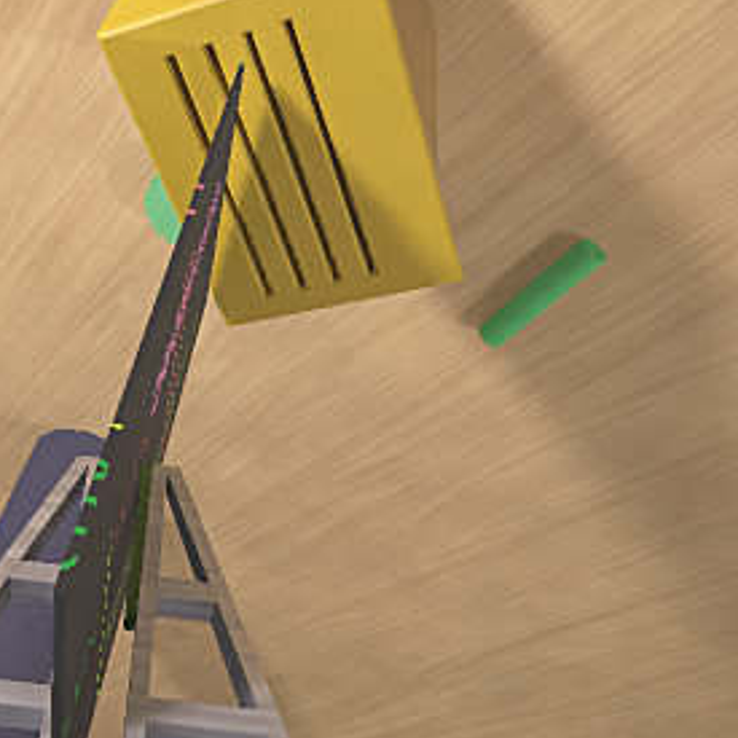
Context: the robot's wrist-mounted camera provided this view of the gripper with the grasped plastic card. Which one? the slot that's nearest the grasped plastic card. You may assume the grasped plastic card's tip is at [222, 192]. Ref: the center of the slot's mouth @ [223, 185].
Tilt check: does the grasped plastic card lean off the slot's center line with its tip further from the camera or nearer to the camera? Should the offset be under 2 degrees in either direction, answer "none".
nearer
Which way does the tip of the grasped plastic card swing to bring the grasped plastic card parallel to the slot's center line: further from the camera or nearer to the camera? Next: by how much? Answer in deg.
further, 3 degrees
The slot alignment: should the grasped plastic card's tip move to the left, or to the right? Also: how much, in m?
right, 0.0001 m
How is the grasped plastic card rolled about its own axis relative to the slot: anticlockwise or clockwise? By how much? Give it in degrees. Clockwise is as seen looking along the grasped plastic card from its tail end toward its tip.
clockwise, 27 degrees
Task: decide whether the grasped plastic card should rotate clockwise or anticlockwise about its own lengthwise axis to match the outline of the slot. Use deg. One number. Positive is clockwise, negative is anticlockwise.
-27
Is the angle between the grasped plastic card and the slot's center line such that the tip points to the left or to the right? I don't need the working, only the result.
right
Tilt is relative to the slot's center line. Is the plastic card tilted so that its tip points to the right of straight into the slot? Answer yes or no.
yes
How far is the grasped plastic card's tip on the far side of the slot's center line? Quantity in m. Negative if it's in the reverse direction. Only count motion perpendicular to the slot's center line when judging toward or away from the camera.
-0.0001
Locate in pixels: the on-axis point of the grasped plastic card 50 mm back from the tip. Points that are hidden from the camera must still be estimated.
[154, 416]
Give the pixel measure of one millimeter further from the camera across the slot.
4.5
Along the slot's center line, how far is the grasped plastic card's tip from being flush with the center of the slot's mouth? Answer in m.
0.0024 m
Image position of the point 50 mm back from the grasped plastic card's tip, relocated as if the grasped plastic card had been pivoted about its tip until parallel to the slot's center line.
[190, 410]
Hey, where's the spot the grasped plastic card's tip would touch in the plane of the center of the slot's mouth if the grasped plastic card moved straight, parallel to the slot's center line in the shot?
[223, 185]
